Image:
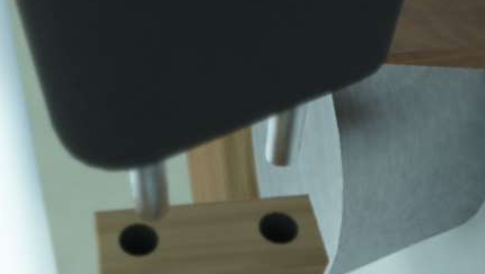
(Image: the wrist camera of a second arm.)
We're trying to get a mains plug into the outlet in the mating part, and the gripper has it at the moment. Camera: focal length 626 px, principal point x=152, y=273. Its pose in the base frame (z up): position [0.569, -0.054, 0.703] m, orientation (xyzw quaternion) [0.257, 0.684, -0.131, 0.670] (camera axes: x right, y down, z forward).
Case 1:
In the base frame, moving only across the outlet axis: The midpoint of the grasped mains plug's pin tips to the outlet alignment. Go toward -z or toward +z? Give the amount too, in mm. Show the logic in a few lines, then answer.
Move to the right ≈ -0.2 mm, along [0.04, 0.35, -0.94]
Move away from the viewer ≈ -4.8 mm, along [0.02, -0.94, -0.35]
z: -0.2 × -0.94 + -4.8 × -0.35 = 1.9 mm
So: +z, 1.9 mm
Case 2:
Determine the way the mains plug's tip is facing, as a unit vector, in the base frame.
[1.00, 0.01, -0.05]
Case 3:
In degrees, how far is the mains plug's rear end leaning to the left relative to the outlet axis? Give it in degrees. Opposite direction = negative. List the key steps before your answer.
Tip at x=218, y=183
20 mm back along its center line: x=220, y=58
If it were straight, that would be at x=238, y=57
The difference has a component of 17.7 px to the left
At about 9.6 px/mm, that's 17.7 / 9.6 = 1.8 mm
Its rear end leans asin(1.8 / 20) = 5° that way, so its tip points to the right
So: 5
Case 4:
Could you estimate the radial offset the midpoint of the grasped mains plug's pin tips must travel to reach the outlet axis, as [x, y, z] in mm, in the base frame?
[-0.1, 4.4, 1.8]
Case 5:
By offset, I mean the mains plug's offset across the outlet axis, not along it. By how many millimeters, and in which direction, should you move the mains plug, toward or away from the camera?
4.8 mm toward the camera
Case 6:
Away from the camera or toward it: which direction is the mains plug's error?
Away from the camera.
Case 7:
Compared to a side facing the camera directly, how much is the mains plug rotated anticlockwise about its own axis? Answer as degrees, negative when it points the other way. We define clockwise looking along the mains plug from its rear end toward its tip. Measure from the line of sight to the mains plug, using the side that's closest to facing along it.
29
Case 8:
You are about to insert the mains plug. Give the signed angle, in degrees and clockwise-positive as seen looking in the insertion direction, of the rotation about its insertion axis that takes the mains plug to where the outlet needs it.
+18°
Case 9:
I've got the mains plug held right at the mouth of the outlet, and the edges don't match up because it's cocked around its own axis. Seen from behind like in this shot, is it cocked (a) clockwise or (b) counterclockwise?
b
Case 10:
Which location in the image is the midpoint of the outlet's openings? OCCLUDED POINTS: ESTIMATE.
x=209, y=233
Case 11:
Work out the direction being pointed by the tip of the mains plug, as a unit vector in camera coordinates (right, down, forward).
[0.08, 0.53, 0.84]
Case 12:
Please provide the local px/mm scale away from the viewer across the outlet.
6.0
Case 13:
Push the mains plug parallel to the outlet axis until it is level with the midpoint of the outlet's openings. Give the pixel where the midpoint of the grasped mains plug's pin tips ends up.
x=214, y=206
